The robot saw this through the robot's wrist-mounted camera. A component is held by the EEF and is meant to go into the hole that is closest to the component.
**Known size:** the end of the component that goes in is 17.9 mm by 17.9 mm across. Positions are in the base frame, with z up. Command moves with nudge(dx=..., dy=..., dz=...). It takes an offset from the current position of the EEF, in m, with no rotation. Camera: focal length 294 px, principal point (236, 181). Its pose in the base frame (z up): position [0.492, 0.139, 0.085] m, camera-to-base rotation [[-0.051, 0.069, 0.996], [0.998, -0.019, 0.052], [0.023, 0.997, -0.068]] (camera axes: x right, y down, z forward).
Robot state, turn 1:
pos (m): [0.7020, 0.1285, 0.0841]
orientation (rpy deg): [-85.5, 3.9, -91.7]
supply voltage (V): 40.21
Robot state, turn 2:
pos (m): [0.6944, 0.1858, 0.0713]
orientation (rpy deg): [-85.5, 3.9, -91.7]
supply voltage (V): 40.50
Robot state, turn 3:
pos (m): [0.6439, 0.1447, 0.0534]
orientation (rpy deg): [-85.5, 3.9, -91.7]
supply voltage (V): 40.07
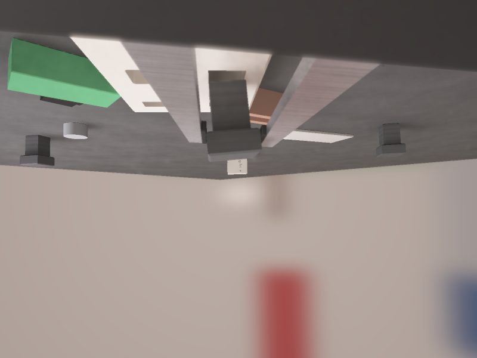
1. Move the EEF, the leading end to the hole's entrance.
nudge(dx=0.0001, dy=0.0001, dz=-0.0044)

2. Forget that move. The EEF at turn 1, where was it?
[0.7020, 0.1285, 0.0841]

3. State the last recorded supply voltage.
40.07 V

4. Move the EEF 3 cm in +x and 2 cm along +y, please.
nudge(dx=0.0300, dy=0.0200, dz=0.0000)
